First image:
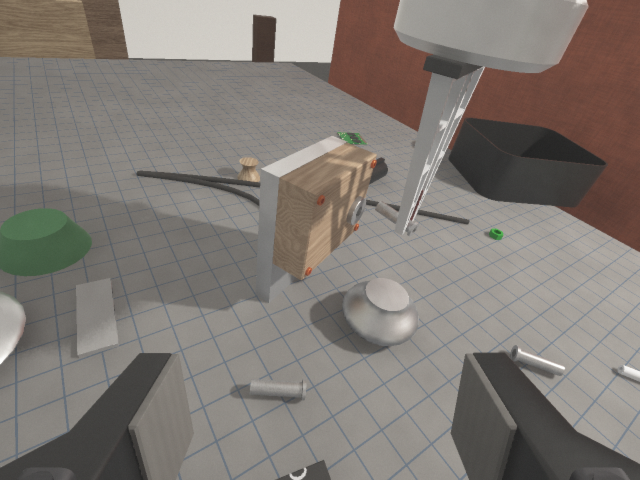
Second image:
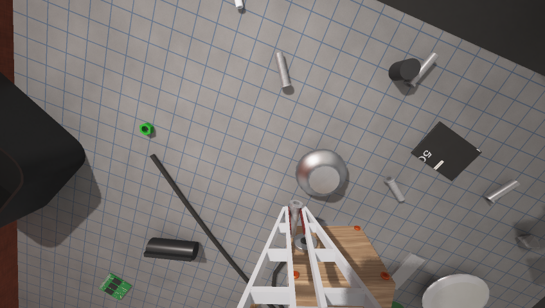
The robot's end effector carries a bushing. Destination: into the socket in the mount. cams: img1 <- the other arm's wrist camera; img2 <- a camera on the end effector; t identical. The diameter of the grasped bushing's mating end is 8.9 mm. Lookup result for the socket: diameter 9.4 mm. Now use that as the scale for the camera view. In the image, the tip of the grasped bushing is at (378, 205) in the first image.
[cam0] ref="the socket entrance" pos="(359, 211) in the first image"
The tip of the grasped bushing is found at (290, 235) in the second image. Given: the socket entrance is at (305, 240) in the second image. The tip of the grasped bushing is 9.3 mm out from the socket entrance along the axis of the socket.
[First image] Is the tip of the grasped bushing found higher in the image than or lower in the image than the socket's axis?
Higher
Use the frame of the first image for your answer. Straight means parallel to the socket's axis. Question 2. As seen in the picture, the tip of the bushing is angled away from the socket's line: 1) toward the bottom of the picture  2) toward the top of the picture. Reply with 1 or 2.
2
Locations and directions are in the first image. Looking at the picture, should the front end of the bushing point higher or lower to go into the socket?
lower
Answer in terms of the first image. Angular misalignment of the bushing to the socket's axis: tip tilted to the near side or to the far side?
Far side
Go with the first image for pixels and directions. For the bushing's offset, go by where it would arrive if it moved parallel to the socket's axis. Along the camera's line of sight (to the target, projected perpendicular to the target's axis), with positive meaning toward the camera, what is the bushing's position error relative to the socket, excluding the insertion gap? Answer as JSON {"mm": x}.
{"mm": -10}
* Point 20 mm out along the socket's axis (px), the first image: (382, 223)
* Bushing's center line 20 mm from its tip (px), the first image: (399, 220)
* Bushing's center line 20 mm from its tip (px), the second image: (293, 216)
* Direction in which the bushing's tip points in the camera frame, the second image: [-0.13, 0.97, 0.22]
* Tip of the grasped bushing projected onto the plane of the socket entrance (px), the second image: (290, 243)
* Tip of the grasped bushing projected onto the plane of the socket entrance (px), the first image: (368, 201)
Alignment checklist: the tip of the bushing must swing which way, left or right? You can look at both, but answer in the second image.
right
